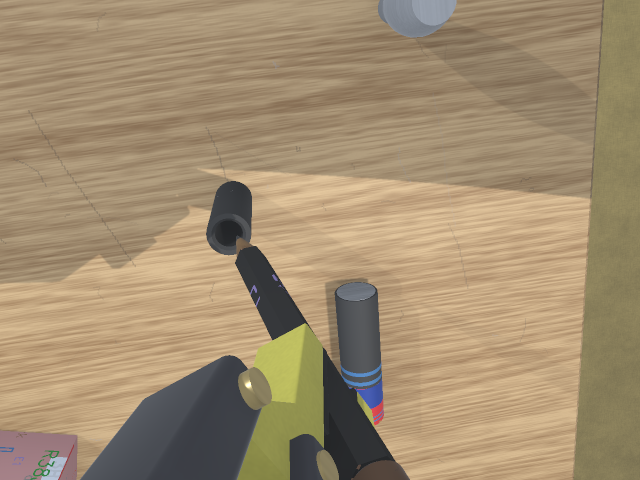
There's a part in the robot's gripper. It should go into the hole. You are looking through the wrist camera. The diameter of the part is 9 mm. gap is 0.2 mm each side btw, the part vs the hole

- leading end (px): (237, 236)
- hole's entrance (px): (228, 234)
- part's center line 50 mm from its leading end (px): (276, 306)
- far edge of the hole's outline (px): (227, 247)
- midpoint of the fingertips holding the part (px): (316, 381)
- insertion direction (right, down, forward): [-0.10, -0.35, 0.93]
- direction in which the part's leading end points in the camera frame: [-0.32, -0.34, 0.89]
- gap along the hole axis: 8 mm
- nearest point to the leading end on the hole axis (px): (227, 243)
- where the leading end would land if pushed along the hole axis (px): (238, 228)
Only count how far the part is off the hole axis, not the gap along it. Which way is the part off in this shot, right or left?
It's off to the right.
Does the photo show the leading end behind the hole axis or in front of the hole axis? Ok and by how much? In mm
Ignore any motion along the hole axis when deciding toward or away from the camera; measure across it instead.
in front, 3 mm
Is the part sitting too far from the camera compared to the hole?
No
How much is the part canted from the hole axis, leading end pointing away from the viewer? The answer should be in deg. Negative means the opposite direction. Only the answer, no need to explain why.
+2
